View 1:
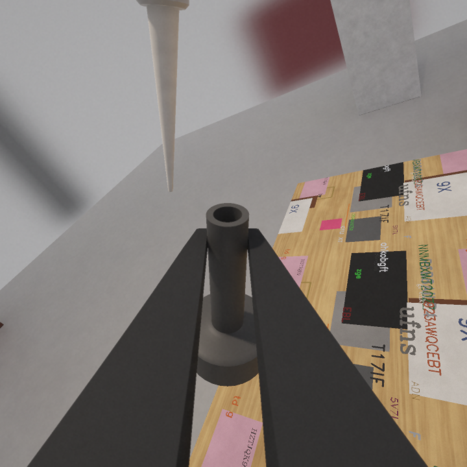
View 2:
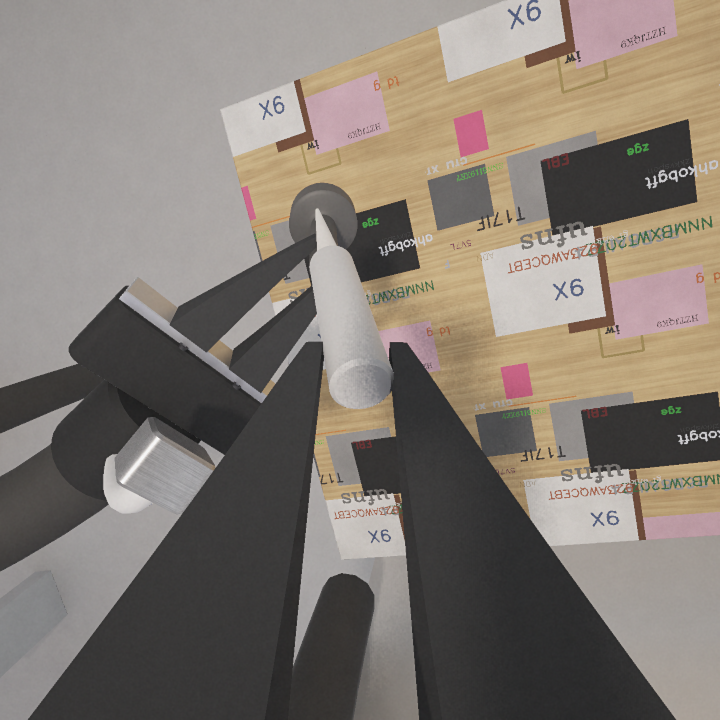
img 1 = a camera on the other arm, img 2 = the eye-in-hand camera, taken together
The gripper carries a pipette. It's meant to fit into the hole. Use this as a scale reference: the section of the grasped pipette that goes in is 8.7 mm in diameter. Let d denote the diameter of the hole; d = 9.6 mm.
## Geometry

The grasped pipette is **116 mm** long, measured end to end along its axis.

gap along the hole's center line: 0.2 mm
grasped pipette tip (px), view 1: (170, 190)
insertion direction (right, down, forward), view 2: [-0.06, -0.56, 0.82]
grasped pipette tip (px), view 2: (317, 210)
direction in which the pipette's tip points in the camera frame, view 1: [-0.07, 0.84, 0.54]

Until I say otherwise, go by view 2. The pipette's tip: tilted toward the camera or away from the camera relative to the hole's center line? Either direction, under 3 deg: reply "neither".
neither
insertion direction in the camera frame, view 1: [0.00, 0.81, 0.58]

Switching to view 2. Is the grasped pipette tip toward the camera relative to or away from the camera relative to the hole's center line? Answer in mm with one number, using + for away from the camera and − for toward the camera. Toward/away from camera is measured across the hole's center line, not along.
-26.2
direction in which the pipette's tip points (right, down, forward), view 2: [-0.14, -0.58, 0.81]
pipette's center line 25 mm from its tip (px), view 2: (322, 231)
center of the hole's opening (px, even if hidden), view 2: (324, 268)
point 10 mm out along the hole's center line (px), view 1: (227, 186)
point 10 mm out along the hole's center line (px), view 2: (324, 277)
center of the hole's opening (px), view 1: (227, 214)
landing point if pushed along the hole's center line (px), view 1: (170, 191)

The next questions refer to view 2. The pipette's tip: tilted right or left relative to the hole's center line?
left

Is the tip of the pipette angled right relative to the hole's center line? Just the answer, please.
no
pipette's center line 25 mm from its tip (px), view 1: (167, 121)

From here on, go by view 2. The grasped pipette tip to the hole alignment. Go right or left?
right

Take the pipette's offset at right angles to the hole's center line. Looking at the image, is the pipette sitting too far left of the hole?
Yes
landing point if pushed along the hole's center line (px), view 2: (317, 210)

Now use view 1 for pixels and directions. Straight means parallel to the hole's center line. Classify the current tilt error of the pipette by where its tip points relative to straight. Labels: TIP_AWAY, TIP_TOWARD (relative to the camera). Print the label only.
TIP_TOWARD

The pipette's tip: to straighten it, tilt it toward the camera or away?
Away, by 2°.
